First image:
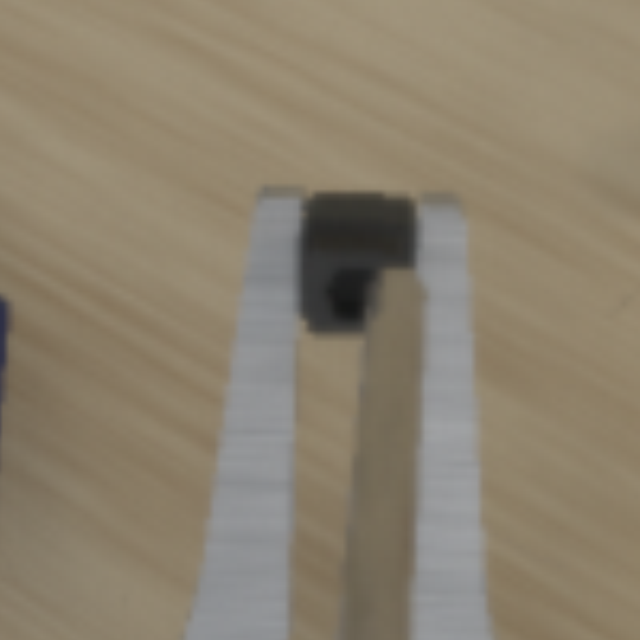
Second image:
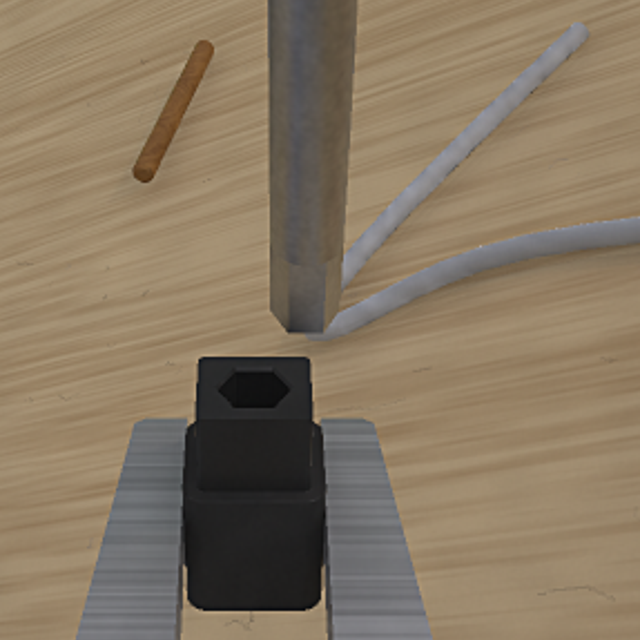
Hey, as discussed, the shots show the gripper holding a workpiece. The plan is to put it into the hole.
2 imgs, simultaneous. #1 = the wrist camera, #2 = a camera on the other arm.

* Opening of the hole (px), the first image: [355, 294]
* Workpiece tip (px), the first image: [397, 287]
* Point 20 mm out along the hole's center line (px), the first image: [350, 347]
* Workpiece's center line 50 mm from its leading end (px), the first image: [378, 579]
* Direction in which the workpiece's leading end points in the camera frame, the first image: [0.09, -0.71, 0.69]
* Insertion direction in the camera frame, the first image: [0.07, -0.50, 0.87]
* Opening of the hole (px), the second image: [254, 386]
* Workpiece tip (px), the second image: [305, 312]
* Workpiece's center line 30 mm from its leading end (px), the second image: [311, 52]
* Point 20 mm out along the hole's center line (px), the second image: [254, 199]
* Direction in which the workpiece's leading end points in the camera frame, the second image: [0.02, 0.58, 0.81]
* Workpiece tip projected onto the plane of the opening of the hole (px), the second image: [303, 368]
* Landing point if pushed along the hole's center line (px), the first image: [398, 272]
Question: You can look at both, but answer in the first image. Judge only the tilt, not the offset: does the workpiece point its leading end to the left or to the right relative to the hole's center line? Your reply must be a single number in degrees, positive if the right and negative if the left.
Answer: 1
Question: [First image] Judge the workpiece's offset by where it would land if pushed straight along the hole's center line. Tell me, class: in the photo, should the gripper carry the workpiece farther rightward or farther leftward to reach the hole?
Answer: It should carry it farther leftward.
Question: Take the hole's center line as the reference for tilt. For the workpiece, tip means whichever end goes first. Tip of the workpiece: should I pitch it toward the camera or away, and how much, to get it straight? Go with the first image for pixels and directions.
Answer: Away, 16°
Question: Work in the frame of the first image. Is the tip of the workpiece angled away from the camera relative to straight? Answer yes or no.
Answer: no
